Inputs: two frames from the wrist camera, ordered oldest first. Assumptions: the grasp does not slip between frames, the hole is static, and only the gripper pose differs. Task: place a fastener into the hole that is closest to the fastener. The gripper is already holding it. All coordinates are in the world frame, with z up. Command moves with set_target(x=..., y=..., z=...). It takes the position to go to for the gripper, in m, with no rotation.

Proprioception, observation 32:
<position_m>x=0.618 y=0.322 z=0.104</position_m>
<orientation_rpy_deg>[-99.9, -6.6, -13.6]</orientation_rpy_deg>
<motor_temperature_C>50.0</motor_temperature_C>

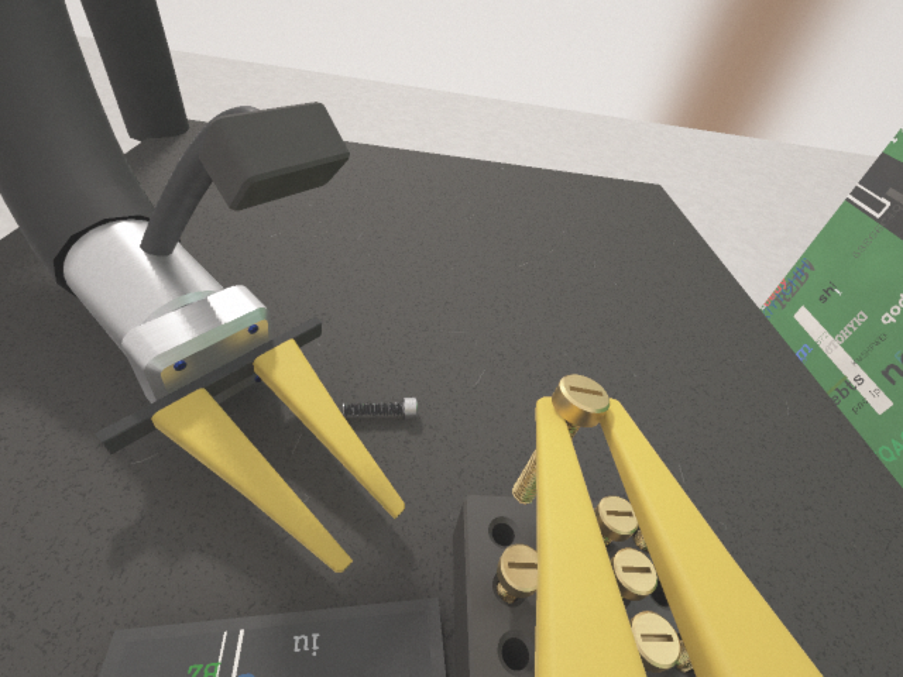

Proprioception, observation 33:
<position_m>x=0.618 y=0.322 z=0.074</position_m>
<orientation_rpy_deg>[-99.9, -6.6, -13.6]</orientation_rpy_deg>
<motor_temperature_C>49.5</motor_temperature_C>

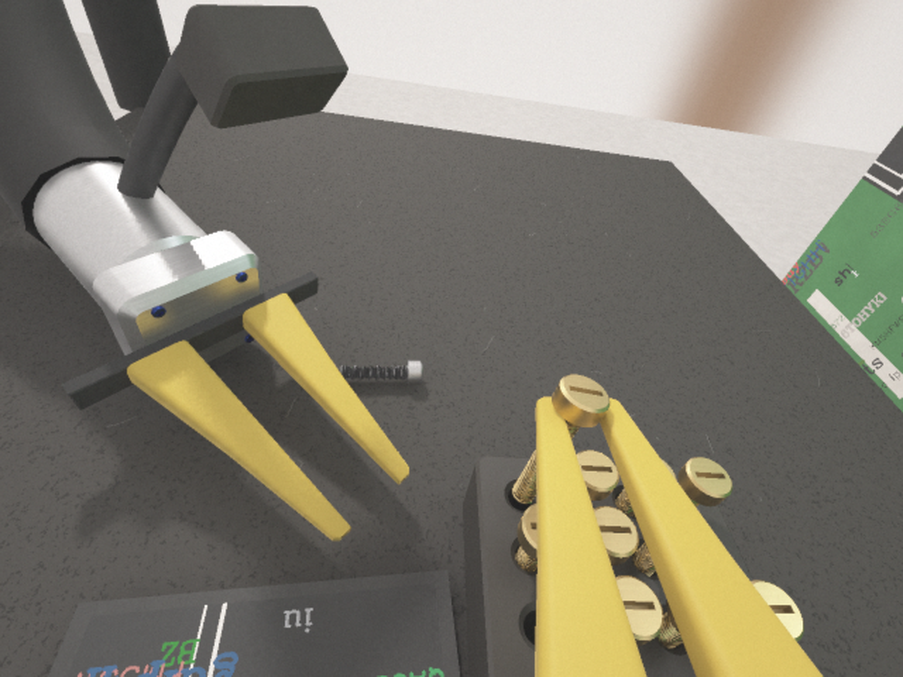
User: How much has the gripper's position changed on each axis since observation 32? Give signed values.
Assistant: x=0.000 y=0.000 z=-0.030
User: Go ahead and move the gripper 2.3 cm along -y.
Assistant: set_target(x=0.618, y=0.299, z=0.074)
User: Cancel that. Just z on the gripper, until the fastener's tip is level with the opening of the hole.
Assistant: set_target(x=0.618, y=0.322, z=0.073)
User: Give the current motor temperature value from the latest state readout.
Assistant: 49.5 C
